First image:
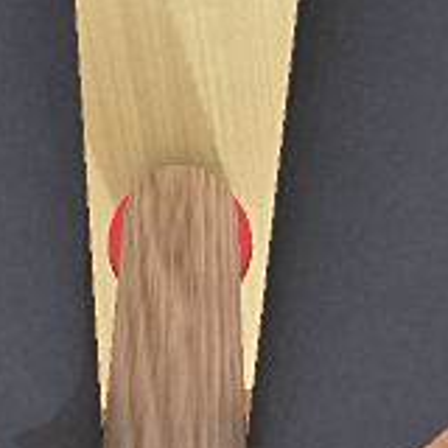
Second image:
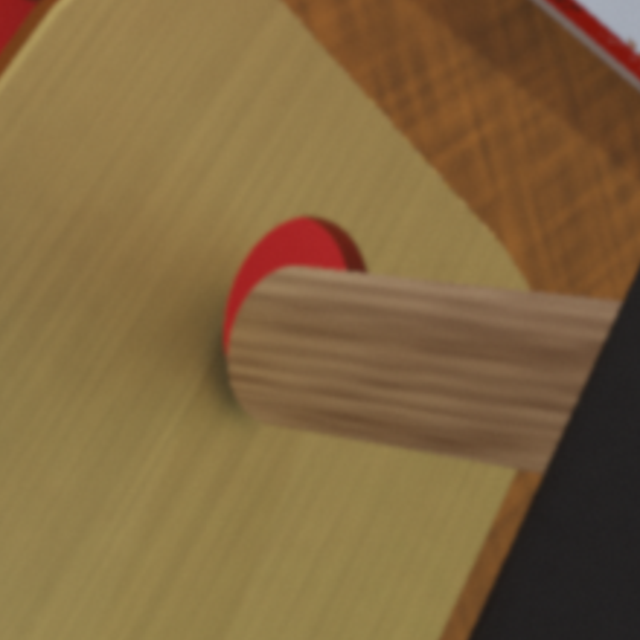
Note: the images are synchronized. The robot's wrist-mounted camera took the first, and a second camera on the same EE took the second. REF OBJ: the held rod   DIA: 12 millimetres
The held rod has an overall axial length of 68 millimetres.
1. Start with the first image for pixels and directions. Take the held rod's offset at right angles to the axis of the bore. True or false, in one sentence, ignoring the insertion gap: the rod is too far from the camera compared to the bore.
False, it is not too far from the camera.

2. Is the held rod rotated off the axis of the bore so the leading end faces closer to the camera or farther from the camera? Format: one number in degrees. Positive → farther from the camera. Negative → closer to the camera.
0
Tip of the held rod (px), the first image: [180, 224]
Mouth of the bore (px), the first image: [180, 247]
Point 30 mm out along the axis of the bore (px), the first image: [176, 392]
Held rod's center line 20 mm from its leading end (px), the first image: [178, 315]
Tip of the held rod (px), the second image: [287, 344]
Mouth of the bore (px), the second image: [300, 315]
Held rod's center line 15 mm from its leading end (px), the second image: [427, 365]
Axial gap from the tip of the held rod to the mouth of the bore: 1.0 mm
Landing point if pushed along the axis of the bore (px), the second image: [278, 343]
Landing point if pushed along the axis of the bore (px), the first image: [180, 220]

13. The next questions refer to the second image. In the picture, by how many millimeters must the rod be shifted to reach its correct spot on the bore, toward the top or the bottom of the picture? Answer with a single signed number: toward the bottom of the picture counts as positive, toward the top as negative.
-2.3 mm

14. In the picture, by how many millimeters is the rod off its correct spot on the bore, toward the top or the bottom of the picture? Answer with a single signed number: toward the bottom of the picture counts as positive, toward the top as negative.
+2.3 mm
